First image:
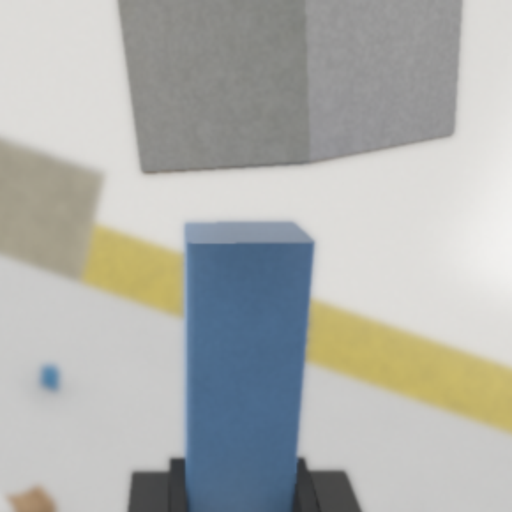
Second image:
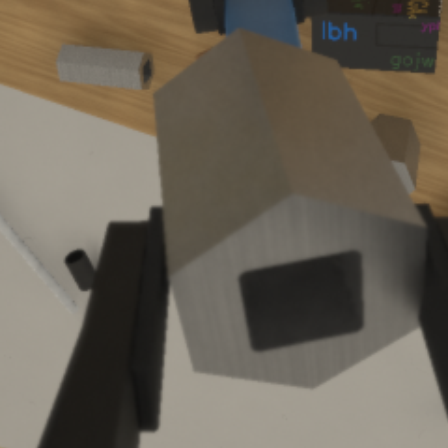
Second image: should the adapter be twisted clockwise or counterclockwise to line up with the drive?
counterclockwise
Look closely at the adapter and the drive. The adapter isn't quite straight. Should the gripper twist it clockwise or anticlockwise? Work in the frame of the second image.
anticlockwise
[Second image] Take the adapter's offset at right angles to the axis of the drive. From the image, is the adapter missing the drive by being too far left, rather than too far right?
Yes
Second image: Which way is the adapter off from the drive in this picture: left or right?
left
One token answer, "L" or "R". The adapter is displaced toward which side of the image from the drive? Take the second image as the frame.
L
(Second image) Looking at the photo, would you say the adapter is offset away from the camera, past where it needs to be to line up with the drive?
No
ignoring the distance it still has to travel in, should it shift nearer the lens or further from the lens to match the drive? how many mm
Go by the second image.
further from the lens, 3 mm
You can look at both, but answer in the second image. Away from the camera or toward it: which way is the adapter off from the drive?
toward
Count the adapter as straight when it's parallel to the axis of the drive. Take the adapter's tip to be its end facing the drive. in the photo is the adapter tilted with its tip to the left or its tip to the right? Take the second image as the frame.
left
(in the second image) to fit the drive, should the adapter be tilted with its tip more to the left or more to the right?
right
